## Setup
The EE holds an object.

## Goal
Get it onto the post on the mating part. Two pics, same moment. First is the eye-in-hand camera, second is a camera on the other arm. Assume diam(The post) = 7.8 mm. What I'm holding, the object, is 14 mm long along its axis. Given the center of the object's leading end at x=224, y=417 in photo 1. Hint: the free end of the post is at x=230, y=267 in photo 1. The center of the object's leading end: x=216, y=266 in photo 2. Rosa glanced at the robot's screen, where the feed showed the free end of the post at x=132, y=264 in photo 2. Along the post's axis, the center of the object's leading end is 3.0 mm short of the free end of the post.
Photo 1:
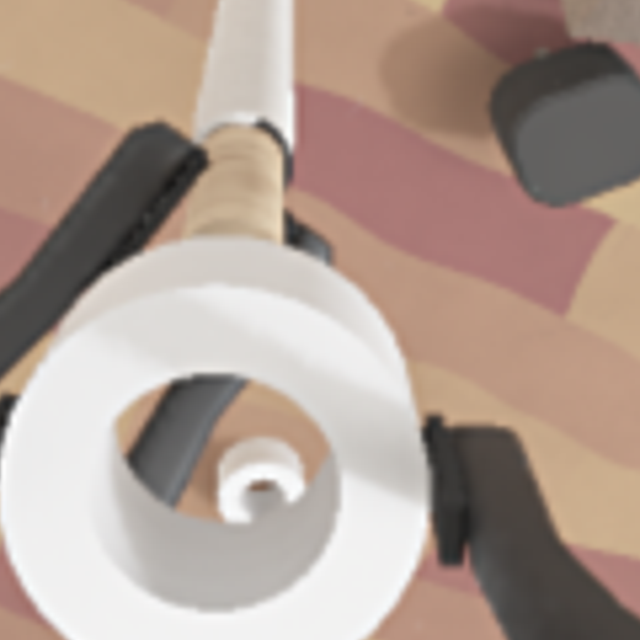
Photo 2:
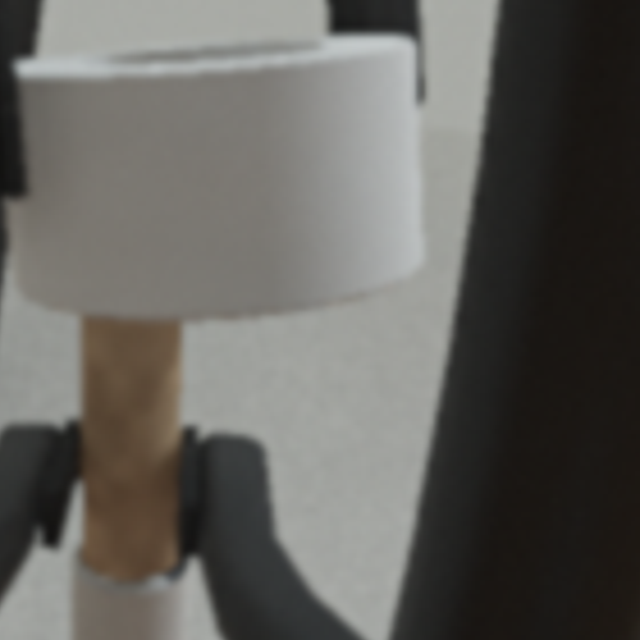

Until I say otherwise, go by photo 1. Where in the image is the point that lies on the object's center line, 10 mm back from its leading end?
x=217, y=469
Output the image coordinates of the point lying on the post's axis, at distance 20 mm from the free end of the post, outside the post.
x=219, y=390
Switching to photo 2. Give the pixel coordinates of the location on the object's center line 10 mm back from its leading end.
x=207, y=119
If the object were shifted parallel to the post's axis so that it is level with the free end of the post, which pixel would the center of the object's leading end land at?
x=215, y=308
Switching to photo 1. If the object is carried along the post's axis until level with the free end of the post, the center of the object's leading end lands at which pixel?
x=226, y=398
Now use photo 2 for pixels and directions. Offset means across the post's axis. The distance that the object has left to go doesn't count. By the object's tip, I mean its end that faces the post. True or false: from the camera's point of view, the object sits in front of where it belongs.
True
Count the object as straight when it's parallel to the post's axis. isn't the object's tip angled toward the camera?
yes
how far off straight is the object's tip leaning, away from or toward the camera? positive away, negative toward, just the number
-6°
